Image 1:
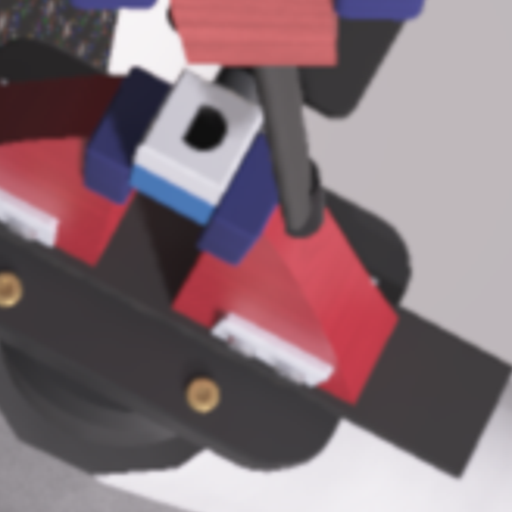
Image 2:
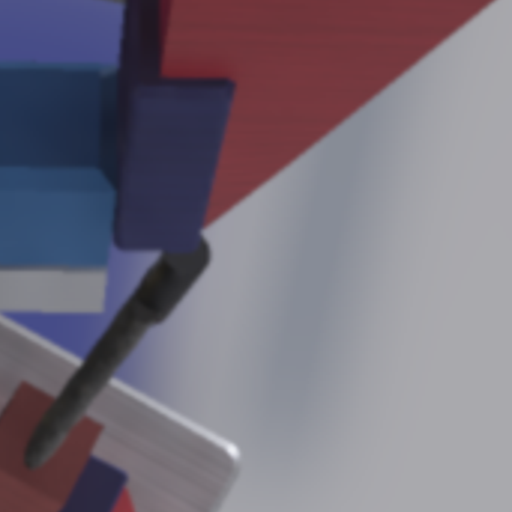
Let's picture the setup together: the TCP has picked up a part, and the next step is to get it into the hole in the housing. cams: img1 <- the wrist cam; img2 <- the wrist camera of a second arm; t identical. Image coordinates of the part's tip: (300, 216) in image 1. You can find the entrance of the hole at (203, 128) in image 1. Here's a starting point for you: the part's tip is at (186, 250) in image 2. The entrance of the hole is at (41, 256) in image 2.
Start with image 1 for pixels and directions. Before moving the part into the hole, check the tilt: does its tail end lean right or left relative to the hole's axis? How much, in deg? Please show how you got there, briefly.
Leading end at (300, 216)
30 mm back along its center line: (279, 93)
If it were straight, that would be at (350, 159)
The difference has a component of 68.2 px left
At about 12.27 px/mm, that's 68.2 / 12.27 = 5.6 mm
Its tail end leans asin(5.6 / 30) = 11° that way, so its leading end points right
Final answer: 11 degrees left
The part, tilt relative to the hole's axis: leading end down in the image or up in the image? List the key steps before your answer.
Leading end at (300, 216)
30 mm back along its center line: (279, 93)
If it were straight, that would be at (350, 159)
The difference has a component of 66.8 px up in the image
At about 12.06 px/mm, that's 66.8 / 12.06 = 5.5 mm
Its tail end leans asin(5.5 / 30) = 11° that way, so its leading end points down in the image
Final answer: Down
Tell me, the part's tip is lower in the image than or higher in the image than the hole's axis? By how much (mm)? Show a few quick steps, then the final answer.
Leading end at (300, 216), hole at (203, 128)
Gap along the axis ≈ 11.1 mm
Pushed straight in, it lands at (285, 233)
Its miss has a component of 103.1 px down in the image
Scale that way ≈ 9.58 px/mm
Offset = 103.1 / 9.58 = 10.8 mm
Final answer: 10.8 mm lower
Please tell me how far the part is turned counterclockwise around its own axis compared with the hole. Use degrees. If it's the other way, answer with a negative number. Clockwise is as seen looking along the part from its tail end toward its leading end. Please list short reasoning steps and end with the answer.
Across its leading end, its midline runs from (280, 216) to (320, 216)
Matched to the hole, that would run from (282, 208) to (317, 224)
So it's rolled about 26° counterclockwise
Final answer: 26
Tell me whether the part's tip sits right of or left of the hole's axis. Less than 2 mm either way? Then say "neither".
Right
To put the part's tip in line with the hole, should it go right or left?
Left
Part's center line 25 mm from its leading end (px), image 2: (102, 361)
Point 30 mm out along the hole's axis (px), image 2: (38, 377)
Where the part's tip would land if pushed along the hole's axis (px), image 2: (197, 196)
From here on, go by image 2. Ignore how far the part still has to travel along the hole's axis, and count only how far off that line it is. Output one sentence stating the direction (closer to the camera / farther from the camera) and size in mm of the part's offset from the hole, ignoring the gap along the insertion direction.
The part is 6.9 mm farther from the camera.
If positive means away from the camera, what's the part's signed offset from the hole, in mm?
+6.9 mm
